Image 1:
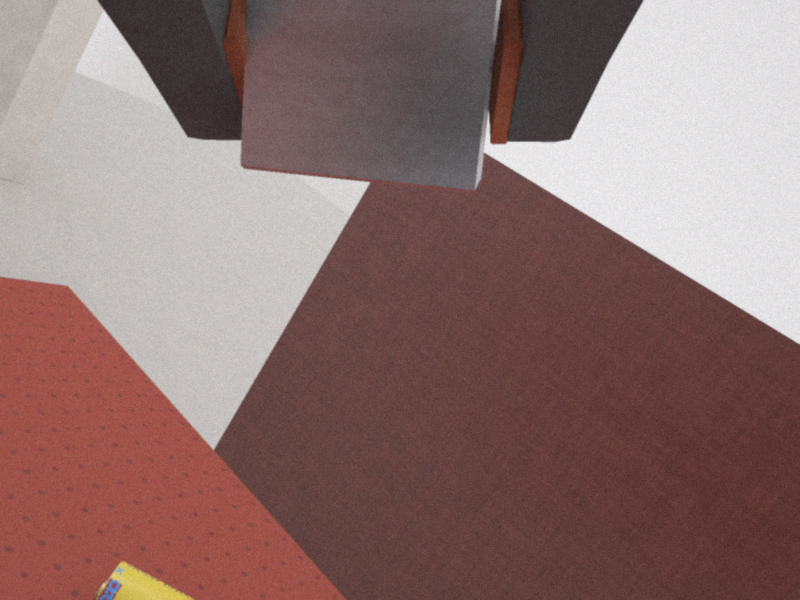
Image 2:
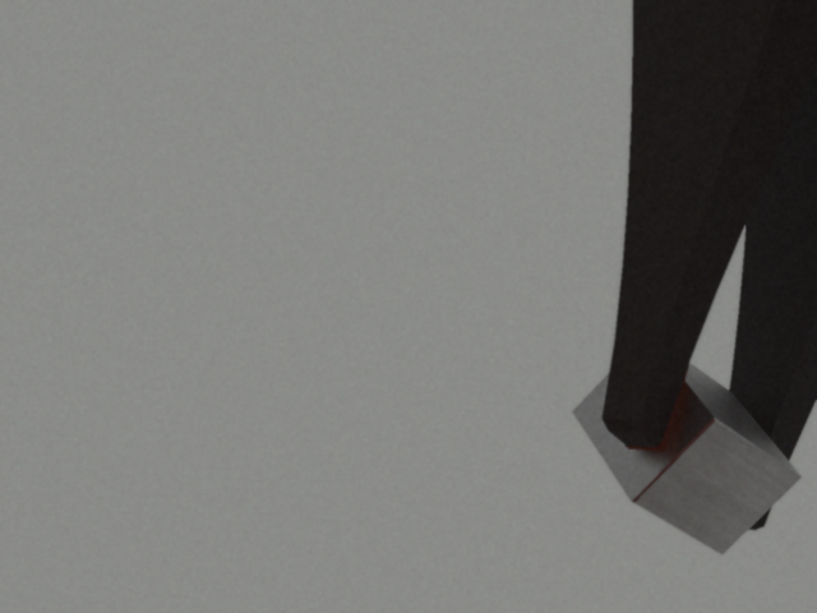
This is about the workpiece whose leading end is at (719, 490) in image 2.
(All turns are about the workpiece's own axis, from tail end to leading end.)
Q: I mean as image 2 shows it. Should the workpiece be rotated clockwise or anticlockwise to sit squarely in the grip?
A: Clockwise
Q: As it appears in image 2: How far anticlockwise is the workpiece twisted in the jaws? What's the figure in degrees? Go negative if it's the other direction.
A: +7
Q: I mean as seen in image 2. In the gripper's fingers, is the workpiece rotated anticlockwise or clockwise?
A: Anticlockwise
